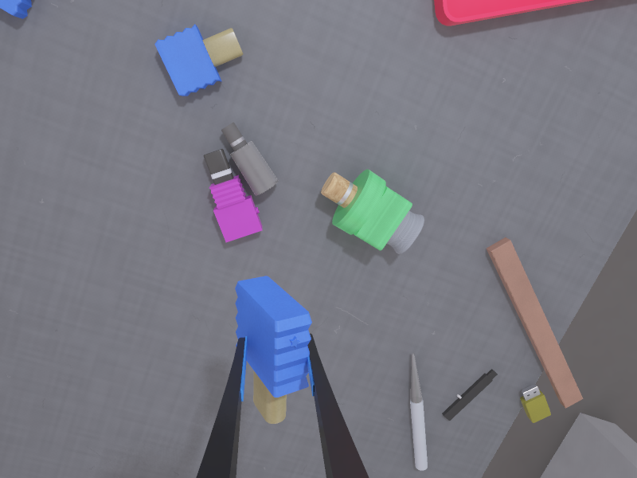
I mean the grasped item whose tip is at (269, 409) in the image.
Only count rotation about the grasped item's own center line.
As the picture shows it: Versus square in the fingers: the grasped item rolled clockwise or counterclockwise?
counterclockwise

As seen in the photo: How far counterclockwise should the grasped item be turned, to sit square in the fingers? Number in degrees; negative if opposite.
-25
